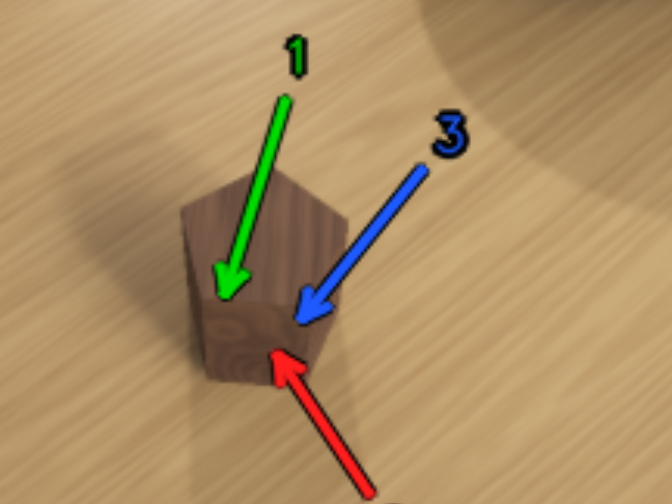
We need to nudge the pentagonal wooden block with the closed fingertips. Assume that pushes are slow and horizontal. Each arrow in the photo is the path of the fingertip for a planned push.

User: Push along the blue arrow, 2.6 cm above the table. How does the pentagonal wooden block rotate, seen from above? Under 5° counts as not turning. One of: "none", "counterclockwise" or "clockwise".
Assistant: clockwise
